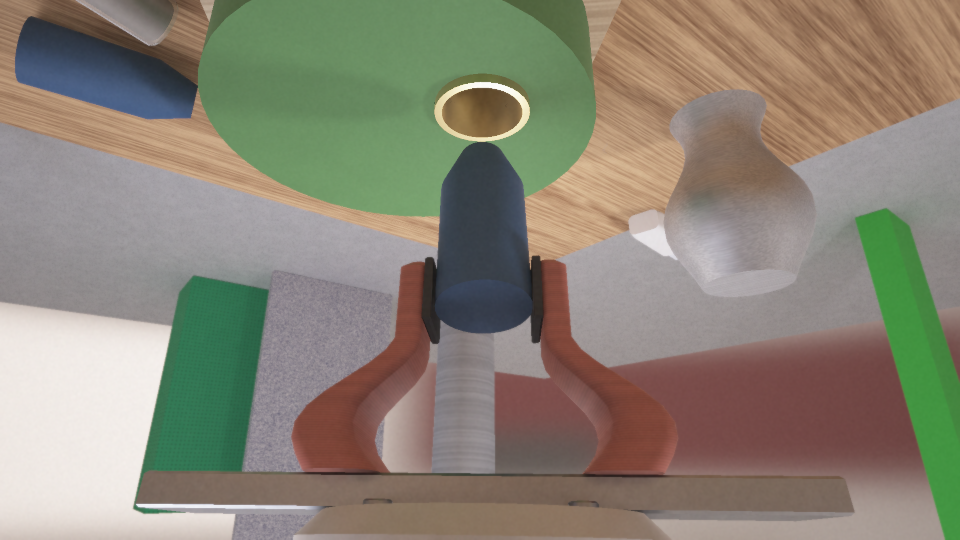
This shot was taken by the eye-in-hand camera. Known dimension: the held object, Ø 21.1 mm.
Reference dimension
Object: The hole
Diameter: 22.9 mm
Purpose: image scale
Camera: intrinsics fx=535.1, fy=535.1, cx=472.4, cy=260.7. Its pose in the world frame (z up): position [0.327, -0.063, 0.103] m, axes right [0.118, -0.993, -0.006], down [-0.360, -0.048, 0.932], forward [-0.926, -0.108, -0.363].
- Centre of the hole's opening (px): [482, 114]
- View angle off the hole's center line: 53°
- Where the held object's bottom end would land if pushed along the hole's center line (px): [482, 109]
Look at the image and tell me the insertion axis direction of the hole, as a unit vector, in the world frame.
[0.00, 0.00, -1.00]
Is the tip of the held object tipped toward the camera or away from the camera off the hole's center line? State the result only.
Away
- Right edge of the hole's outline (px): [522, 114]
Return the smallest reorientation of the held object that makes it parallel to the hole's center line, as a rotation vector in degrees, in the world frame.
[2, -17, 0]
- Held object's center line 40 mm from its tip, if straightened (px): [482, 301]
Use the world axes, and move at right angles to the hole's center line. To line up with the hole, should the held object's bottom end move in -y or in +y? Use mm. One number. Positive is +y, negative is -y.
-0.3
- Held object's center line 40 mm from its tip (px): [483, 278]
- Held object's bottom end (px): [482, 159]
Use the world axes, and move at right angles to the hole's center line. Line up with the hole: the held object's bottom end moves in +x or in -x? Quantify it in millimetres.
-x, 2.0 mm
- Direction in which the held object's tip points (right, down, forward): [0.00, -0.79, 0.62]
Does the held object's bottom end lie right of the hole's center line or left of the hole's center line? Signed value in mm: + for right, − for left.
0.0
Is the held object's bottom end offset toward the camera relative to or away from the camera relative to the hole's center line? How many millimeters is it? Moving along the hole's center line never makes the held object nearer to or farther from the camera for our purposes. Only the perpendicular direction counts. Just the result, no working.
Toward, 2.0 mm
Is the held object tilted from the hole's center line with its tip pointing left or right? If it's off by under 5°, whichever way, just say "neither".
neither
